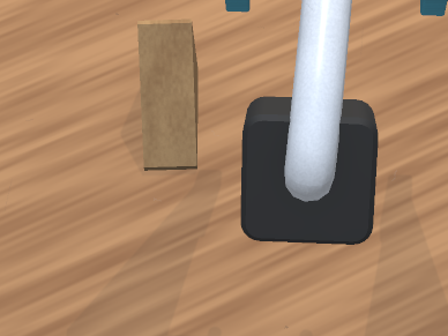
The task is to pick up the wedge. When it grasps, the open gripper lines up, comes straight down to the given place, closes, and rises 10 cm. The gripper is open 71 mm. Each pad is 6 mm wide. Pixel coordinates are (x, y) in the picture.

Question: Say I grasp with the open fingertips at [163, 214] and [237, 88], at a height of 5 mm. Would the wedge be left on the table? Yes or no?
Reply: Yes
